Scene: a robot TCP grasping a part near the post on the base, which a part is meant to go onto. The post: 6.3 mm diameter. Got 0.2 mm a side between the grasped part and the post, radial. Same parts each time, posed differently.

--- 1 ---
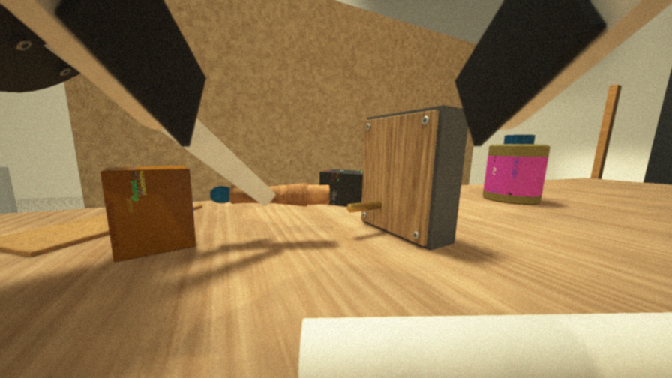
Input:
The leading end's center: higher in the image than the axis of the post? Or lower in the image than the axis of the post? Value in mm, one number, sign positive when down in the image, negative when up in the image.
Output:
-10.6

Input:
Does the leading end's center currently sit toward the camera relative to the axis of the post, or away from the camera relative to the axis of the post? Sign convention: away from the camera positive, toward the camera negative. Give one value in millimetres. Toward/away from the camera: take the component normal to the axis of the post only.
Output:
-1.1

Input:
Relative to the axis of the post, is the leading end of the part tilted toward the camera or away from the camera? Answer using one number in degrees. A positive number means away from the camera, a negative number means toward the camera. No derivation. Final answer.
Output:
-23
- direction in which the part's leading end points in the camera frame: [0.99, 0.00, 0.13]
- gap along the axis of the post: 14.9 mm

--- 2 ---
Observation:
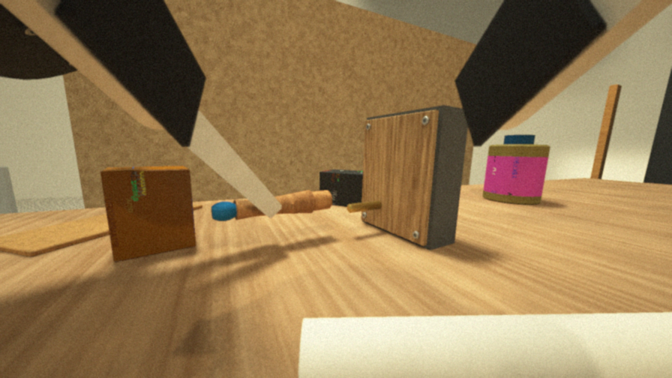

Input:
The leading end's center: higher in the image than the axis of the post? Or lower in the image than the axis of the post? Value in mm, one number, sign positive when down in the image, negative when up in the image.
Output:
-7.9

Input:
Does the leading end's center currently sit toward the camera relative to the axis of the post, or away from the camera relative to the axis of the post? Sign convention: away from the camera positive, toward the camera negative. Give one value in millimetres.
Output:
8.2

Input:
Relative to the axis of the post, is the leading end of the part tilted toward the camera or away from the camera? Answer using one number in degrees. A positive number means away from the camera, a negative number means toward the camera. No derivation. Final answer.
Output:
3
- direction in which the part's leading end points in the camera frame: [0.83, -0.08, 0.55]
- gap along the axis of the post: 11.0 mm

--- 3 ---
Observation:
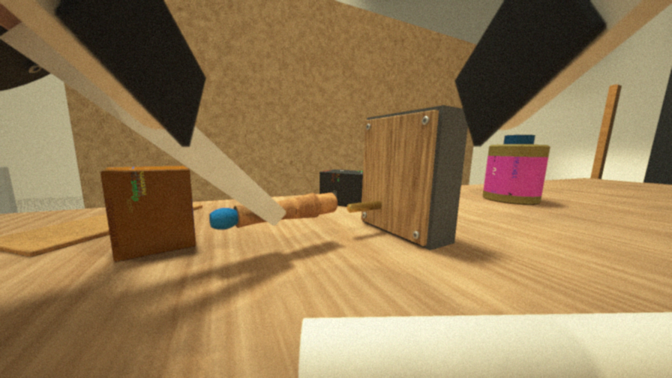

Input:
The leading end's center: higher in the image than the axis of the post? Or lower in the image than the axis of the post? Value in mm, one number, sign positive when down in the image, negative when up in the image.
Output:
-5.3

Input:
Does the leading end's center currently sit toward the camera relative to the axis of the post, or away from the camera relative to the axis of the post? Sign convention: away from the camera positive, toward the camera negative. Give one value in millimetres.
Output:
-1.2

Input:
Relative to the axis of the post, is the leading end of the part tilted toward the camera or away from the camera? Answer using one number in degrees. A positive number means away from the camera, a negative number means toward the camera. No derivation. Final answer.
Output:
7
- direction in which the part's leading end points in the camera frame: [0.79, -0.09, 0.61]
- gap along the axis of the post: 13.2 mm

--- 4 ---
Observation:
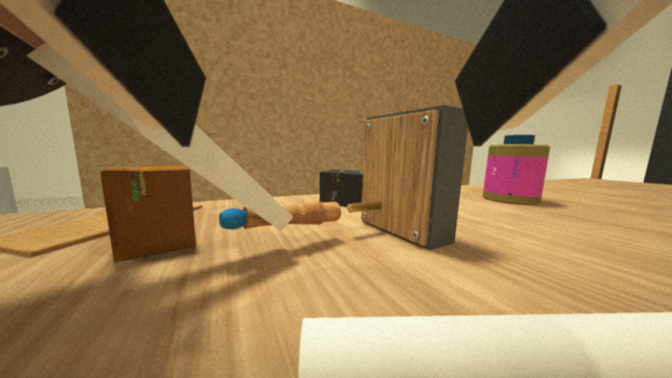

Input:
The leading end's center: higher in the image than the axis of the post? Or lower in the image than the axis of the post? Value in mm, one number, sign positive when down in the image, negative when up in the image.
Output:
0.8

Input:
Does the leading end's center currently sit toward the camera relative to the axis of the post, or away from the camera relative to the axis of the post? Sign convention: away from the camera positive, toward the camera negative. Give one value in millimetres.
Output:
2.7

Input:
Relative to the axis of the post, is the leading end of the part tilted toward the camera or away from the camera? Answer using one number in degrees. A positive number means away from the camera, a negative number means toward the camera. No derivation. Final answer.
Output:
9
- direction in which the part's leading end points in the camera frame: [0.78, -0.01, 0.63]
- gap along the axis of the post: 9.1 mm
